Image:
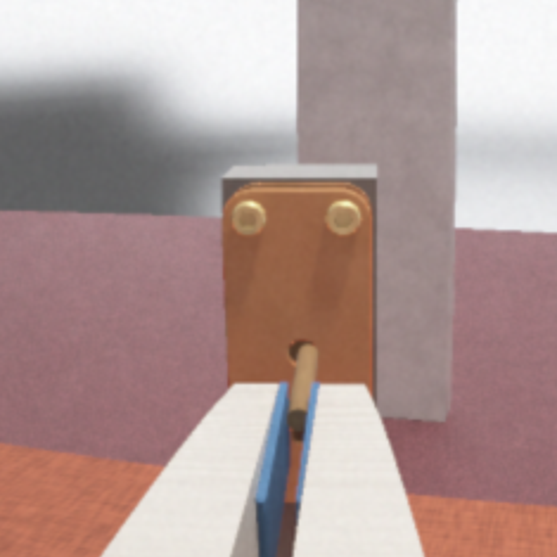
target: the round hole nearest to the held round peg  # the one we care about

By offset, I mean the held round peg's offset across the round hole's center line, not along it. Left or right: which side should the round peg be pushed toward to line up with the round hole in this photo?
left

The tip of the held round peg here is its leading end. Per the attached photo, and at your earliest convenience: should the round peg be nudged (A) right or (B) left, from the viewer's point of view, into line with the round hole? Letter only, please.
B

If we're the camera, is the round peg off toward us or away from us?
toward us
